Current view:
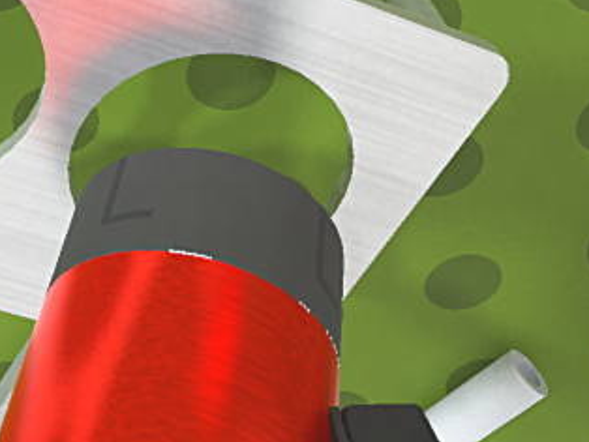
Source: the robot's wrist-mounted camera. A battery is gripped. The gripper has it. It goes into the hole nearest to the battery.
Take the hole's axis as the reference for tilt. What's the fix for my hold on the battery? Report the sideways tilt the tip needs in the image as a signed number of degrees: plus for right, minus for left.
-15.4°
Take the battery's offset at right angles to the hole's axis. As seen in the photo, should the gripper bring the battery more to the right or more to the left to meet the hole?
It should bring it more to the right.
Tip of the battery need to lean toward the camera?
No
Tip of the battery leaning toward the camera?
Yes
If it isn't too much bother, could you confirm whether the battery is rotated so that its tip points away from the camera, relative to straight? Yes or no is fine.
No
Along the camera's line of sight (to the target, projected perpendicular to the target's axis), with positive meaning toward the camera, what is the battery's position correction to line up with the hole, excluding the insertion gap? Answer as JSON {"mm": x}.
{"mm": 5}
